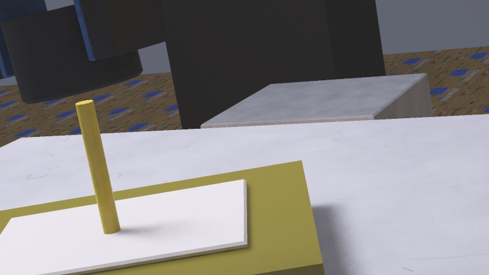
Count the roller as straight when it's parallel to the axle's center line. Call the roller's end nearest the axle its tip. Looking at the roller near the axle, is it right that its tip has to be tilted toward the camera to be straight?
No

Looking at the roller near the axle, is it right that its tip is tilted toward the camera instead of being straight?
Yes

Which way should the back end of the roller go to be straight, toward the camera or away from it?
Toward the camera, by 5.6°.

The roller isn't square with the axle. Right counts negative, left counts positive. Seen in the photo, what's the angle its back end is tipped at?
2.8°

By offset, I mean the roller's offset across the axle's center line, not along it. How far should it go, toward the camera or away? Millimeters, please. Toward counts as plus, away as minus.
-85 mm

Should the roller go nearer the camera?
No

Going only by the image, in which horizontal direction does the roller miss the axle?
Rightward

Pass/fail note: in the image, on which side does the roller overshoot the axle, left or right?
Right
